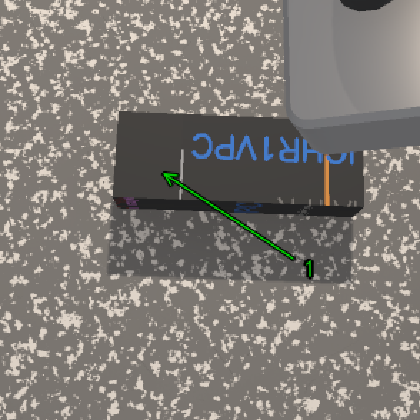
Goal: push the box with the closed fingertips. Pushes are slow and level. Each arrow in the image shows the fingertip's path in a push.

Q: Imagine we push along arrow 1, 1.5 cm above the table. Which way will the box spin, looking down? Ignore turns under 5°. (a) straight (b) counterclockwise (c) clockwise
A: c

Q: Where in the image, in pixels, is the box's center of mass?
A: (238, 165)

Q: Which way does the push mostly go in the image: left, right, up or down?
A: left

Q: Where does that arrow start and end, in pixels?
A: From (293, 258) to (164, 174)
